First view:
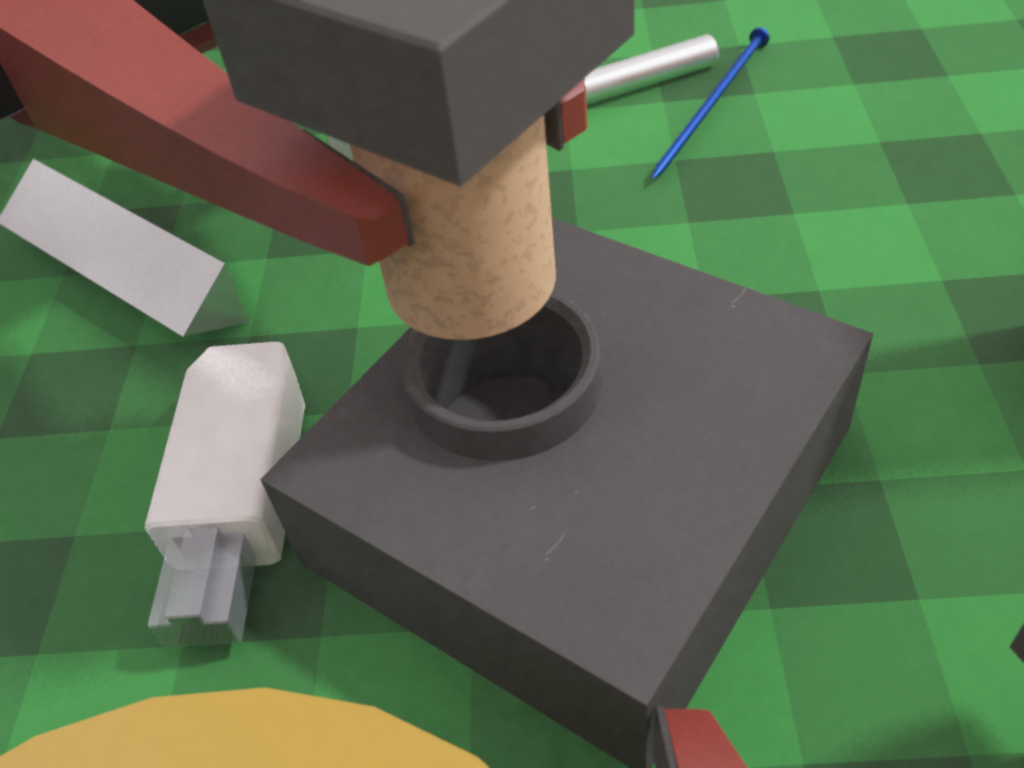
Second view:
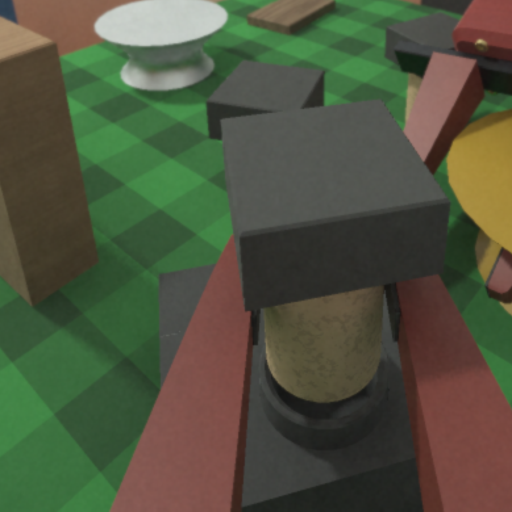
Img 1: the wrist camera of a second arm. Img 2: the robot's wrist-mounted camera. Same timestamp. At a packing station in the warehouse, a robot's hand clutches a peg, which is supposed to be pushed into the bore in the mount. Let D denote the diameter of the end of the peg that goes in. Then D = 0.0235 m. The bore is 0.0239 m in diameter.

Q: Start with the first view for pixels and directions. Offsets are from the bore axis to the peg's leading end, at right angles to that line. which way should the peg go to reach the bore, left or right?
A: right

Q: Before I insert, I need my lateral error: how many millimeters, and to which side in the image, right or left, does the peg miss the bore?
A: 2.3 mm, left

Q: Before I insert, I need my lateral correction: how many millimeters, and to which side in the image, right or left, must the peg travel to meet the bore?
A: 2.3 mm, right

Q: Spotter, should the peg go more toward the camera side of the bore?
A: Yes
